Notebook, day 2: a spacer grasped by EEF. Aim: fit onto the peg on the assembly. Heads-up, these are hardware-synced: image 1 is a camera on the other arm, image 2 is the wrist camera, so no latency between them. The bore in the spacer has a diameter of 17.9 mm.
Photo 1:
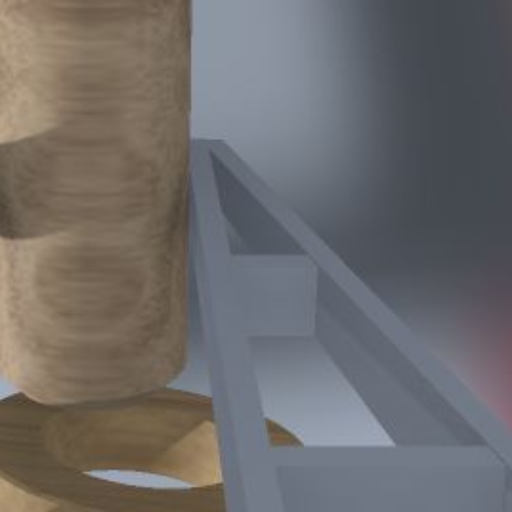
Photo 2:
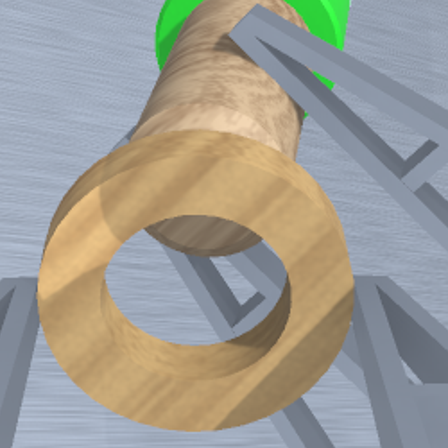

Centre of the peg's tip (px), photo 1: [89, 376]
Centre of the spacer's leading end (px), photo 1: [144, 443]
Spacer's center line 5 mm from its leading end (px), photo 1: [138, 500]
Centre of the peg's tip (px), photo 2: [201, 190]
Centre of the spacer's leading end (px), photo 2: [195, 267]
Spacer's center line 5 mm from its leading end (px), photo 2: [195, 293]
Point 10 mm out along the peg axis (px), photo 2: [185, 238]
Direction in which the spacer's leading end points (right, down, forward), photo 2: [-0.01, -0.39, 0.92]
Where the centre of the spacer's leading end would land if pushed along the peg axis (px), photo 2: [201, 246]
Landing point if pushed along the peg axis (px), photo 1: [144, 398]

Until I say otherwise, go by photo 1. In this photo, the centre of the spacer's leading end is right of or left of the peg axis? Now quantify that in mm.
4.7 mm right

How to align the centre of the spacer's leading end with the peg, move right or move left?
Left

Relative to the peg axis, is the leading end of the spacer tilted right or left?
Right

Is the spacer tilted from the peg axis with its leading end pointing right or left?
Right

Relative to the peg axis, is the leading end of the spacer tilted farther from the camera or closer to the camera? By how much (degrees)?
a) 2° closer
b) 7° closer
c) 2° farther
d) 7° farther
d

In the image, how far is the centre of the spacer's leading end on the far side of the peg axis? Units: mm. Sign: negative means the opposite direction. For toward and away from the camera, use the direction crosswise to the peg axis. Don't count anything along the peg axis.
-4.1

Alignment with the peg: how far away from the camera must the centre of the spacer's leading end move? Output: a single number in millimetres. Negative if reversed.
4.1
